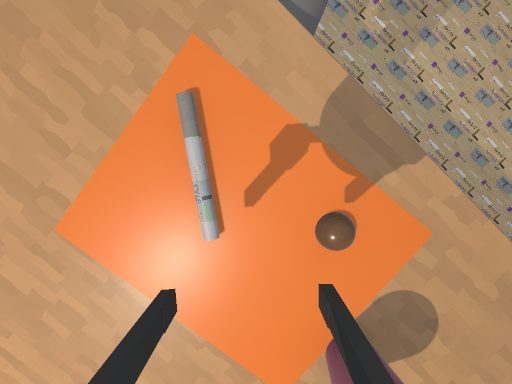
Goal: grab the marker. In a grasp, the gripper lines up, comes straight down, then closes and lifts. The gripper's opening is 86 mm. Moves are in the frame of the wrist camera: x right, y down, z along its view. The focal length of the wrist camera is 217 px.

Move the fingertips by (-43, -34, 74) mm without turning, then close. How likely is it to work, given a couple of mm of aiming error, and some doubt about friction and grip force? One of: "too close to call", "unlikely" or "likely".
unlikely
